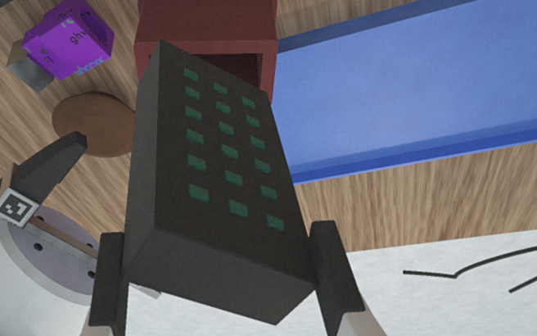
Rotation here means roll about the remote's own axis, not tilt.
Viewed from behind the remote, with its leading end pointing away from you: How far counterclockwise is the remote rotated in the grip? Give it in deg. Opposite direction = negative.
-30.3
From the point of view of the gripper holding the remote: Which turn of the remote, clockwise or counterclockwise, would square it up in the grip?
Counterclockwise
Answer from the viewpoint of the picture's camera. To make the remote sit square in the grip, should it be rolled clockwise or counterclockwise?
Counterclockwise
